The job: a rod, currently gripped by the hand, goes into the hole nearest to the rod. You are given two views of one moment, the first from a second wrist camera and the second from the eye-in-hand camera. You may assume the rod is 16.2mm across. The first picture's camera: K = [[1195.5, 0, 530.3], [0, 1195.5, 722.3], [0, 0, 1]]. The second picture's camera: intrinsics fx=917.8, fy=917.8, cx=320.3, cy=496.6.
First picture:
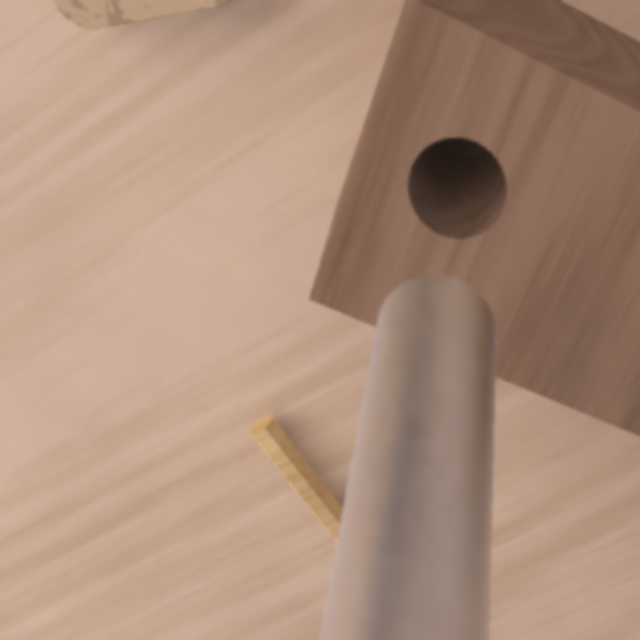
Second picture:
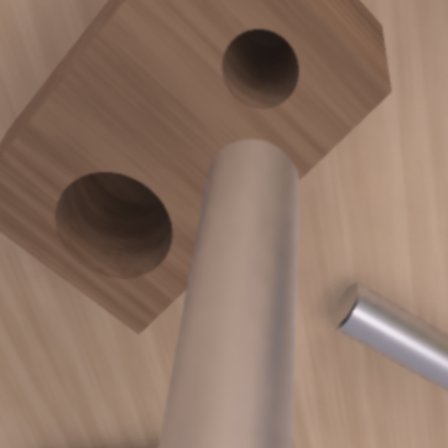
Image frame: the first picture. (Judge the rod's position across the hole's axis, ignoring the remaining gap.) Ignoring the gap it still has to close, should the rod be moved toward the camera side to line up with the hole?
No

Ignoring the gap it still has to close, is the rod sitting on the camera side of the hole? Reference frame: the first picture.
Yes

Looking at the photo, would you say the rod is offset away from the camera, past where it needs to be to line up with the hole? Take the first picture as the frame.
No
